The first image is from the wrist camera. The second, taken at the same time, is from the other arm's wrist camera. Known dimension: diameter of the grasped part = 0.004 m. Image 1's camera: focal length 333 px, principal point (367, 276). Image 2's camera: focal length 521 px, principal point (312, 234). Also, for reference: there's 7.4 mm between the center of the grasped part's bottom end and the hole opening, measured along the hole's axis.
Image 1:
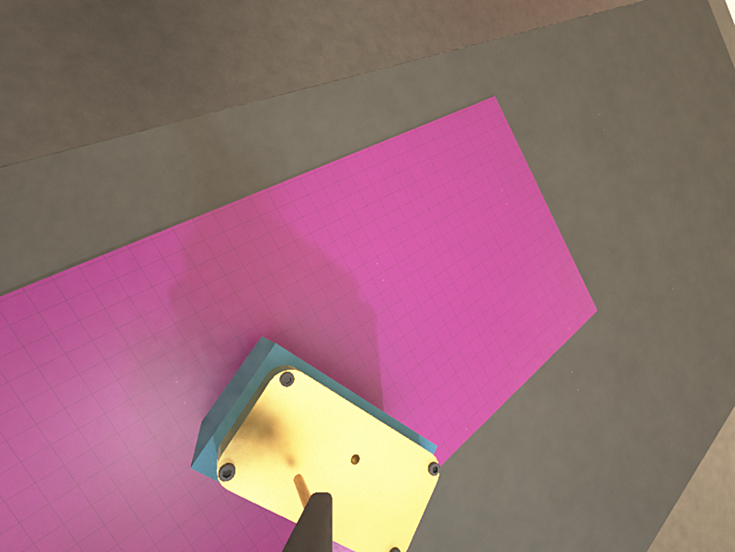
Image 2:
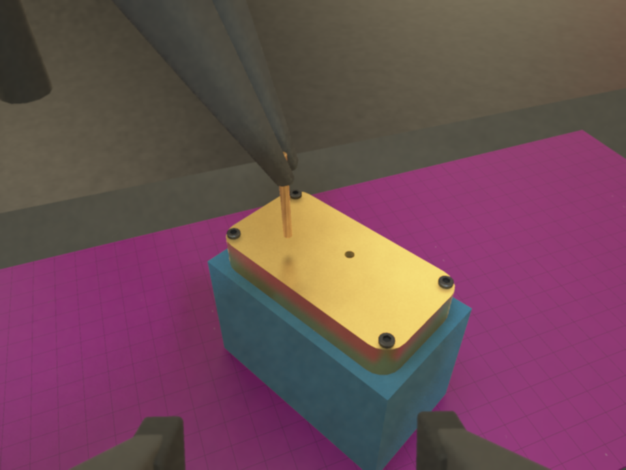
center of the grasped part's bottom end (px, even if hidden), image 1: (298, 478)
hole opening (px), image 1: (355, 459)
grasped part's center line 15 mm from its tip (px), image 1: (304, 495)
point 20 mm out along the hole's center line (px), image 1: (372, 478)
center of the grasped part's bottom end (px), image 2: (287, 235)
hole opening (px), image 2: (349, 254)
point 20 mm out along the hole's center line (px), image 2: (351, 220)
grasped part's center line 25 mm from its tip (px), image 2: (284, 189)
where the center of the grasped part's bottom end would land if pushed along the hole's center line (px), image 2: (288, 248)
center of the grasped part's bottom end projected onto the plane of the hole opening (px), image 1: (294, 471)
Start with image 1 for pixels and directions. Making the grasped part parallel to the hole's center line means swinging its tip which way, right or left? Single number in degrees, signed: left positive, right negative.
2
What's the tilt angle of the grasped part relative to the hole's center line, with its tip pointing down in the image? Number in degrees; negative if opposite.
2
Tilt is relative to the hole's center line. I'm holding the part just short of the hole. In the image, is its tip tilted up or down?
Down
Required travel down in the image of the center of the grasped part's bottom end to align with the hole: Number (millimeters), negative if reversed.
-0.5
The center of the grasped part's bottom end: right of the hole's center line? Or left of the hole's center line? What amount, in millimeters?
left, 27.9 mm
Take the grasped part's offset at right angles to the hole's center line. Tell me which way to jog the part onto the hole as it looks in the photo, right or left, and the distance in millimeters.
Right, 27.9 millimeters
